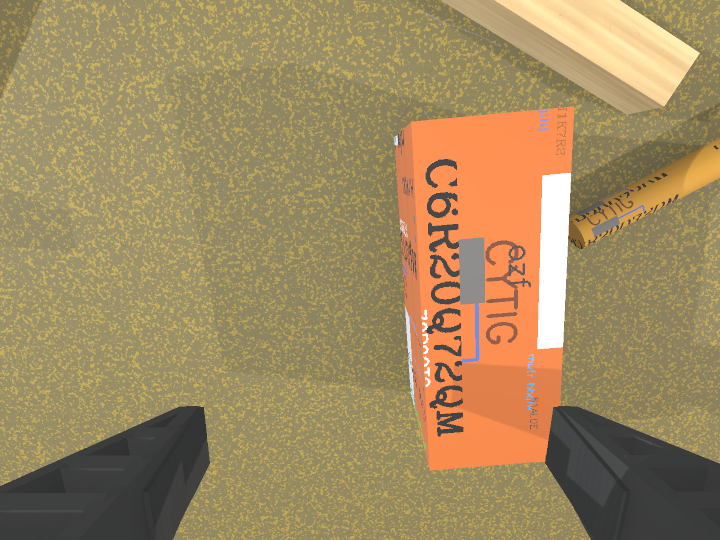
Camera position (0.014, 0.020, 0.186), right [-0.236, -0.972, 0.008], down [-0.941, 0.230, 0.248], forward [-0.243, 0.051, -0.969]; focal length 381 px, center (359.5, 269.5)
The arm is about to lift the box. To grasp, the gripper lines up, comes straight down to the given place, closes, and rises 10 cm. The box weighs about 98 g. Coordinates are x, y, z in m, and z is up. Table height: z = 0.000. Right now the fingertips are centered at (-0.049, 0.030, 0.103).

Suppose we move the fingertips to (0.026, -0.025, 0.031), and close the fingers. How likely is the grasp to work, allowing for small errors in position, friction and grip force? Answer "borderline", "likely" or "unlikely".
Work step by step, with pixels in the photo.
Open fingertips: (351, 111) and (576, 112)
Their height above the table: 0.031 m
Way in: clear.
The fingers overlap it by 0.026 m from their tips.
Width at the pads: 0.051 m
Once gripped, the pads press on it head-on.
Weight: about 98 g
Center of mass: (470, 287), 0.066 m horizontally from the middle of where it's gripped
The pads can hold that.
Answer: likely

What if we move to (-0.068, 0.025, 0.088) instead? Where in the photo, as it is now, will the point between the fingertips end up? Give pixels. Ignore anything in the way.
(404, 449)

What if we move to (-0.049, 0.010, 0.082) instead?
(438, 375)

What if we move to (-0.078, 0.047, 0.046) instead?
(346, 408)

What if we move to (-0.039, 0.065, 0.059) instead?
(269, 350)

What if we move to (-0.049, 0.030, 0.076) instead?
(373, 377)

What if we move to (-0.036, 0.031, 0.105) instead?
(362, 394)

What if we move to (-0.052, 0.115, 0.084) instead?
(111, 457)

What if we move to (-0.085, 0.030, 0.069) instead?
(395, 452)
